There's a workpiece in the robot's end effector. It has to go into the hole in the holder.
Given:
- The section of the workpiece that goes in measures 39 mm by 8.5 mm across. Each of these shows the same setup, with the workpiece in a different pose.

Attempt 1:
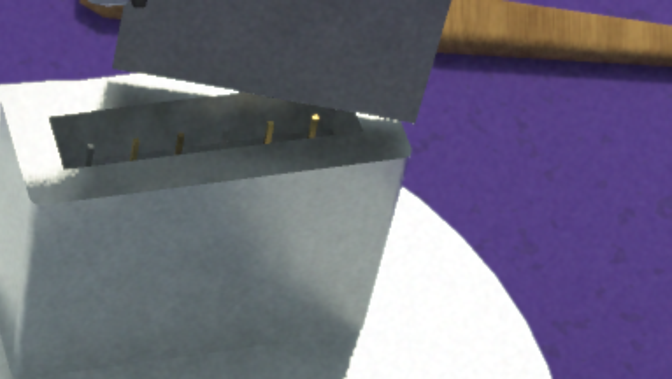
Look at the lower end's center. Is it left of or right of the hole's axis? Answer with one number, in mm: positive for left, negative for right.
-6.4

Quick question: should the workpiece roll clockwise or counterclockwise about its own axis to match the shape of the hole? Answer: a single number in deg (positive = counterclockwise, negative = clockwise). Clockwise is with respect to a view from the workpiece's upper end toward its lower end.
21.5

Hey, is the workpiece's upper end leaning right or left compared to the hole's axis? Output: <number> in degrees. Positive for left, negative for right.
-1.7

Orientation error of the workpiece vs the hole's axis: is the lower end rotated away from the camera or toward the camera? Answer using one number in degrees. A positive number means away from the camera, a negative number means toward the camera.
-7.8

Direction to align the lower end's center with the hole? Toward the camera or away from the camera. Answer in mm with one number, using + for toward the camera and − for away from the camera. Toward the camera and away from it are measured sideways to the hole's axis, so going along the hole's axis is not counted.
5.0

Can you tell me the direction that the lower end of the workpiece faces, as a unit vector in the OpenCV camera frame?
[-0.07, 0.67, 0.74]

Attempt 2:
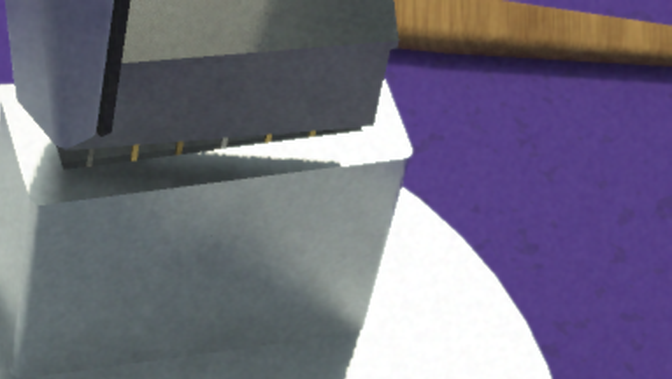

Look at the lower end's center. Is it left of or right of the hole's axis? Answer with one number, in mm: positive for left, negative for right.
-0.9

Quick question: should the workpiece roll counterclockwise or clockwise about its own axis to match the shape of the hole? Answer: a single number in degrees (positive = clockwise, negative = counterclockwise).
-8.3

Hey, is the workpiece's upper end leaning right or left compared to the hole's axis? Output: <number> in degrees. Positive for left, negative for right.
2.5

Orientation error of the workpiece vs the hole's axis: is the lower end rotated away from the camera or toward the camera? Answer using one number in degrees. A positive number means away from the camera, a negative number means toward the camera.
17.4

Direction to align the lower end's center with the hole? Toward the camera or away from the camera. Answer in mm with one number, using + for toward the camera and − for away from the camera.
-2.9

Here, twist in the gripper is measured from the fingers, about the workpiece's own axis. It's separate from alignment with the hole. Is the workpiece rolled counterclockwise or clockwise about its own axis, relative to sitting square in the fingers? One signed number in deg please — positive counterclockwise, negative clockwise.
-28.0

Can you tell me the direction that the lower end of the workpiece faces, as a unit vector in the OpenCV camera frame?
[0.09, 0.31, 0.95]

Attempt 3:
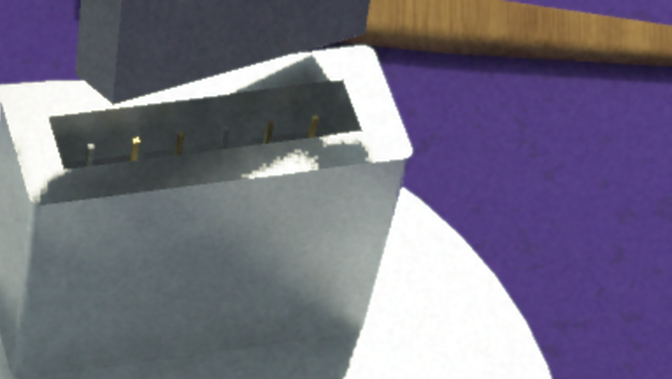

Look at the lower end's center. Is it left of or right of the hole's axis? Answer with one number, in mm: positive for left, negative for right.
-0.5

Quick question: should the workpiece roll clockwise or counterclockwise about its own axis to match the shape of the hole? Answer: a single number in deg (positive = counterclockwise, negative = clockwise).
-18.5

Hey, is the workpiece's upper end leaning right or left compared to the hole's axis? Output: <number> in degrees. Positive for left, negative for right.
3.5

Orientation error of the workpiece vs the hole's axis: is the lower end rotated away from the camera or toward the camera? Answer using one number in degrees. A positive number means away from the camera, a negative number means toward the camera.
-16.9

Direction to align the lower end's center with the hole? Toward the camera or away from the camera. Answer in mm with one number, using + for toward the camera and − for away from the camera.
4.0

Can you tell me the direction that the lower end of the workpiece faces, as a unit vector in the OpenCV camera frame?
[-0.02, 0.79, 0.61]

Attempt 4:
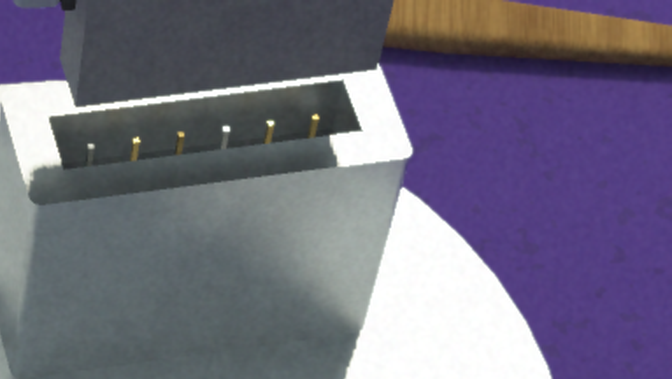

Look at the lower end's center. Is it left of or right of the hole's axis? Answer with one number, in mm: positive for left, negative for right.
-0.3

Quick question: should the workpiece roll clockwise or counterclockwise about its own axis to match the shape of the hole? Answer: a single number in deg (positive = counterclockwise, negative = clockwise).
0.0

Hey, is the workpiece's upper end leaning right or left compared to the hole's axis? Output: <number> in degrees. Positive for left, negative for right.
0.1

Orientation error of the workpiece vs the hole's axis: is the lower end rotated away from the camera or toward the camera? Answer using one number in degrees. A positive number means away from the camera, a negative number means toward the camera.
-0.5

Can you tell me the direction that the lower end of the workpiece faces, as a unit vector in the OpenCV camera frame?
[-0.01, 0.58, 0.81]

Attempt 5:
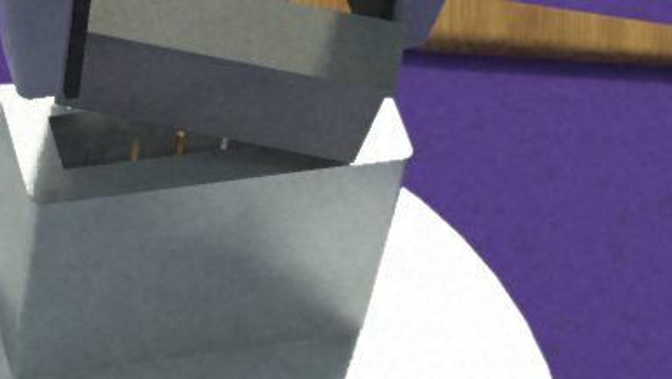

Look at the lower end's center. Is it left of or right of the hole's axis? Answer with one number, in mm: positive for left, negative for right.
0.0

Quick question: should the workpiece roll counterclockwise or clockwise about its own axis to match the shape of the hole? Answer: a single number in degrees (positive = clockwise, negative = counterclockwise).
-22.2

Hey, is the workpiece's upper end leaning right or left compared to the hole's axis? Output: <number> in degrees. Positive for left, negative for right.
-3.2

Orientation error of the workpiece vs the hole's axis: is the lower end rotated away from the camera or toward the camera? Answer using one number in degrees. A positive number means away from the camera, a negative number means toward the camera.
19.1

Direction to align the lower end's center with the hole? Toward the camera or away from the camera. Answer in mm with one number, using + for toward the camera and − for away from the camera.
0.1

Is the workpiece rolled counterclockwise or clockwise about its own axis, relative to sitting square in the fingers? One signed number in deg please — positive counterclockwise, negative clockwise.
-22.3

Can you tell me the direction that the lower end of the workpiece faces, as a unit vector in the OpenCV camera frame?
[0.00, 0.27, 0.96]

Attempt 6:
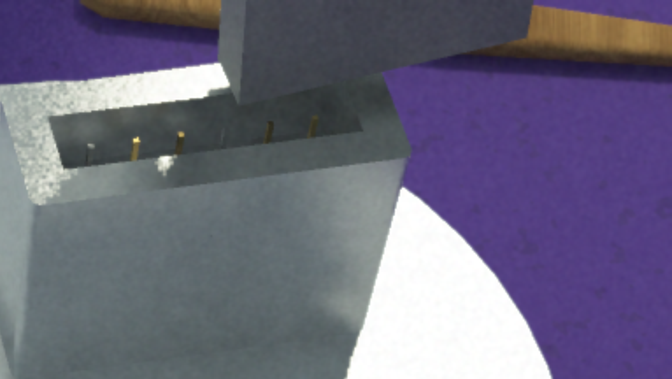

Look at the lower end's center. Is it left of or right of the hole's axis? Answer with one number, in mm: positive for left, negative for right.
-18.9

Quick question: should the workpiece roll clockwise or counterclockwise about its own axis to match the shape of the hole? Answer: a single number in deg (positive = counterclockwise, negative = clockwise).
-3.8

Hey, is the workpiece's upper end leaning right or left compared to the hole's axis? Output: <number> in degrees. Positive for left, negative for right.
4.7

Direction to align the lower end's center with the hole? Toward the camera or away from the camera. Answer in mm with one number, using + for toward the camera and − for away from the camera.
14.0

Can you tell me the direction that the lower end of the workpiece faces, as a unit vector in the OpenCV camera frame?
[0.07, 0.57, 0.82]

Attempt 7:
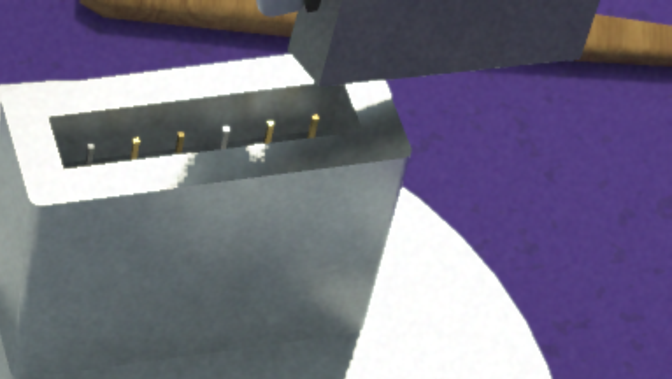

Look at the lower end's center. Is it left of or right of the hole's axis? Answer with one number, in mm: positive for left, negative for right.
-26.7

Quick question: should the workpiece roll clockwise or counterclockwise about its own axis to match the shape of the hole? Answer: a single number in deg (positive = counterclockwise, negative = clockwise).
-9.2

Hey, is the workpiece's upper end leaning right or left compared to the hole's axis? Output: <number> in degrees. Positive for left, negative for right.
-2.2

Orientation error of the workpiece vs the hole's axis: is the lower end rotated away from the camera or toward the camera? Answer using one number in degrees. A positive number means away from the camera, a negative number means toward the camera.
-15.9

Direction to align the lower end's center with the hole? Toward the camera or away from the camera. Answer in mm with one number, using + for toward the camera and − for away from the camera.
13.5

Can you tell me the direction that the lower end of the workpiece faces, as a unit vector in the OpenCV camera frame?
[-0.12, 0.76, 0.64]

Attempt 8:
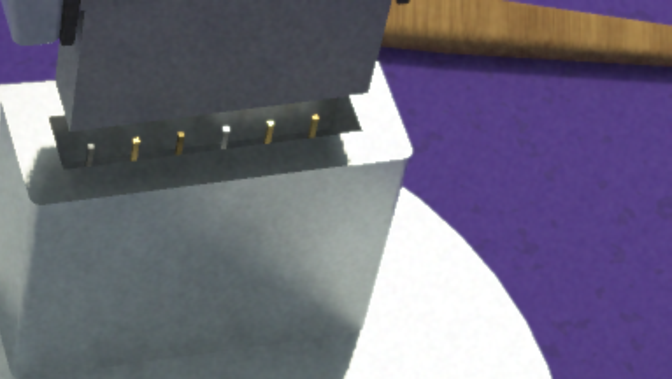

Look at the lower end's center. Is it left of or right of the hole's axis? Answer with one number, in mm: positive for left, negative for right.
0.0

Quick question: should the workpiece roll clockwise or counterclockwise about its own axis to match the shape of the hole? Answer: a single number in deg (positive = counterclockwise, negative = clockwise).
0.0

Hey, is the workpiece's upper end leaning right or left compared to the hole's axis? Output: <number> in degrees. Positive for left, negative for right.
0.0

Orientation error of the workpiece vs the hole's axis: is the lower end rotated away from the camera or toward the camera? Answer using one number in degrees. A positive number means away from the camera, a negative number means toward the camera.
0.0

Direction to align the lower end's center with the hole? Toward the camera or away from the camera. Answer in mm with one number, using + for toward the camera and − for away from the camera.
0.0

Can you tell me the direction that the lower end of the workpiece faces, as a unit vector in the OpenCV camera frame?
[-0.01, 0.57, 0.82]
